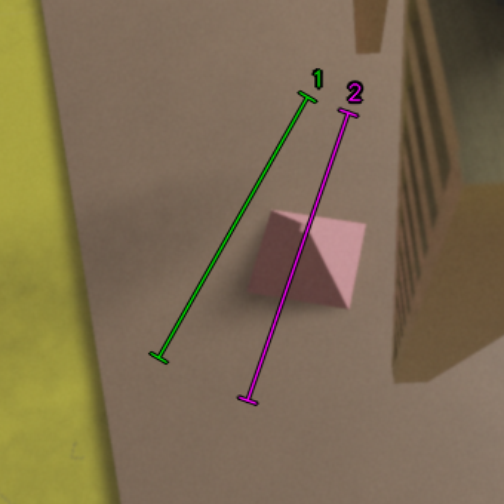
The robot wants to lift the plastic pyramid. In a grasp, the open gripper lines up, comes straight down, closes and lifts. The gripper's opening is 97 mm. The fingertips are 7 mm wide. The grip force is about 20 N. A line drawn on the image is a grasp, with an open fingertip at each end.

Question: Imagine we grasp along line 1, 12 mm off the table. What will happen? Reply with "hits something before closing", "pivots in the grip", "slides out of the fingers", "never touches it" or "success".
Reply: never touches it
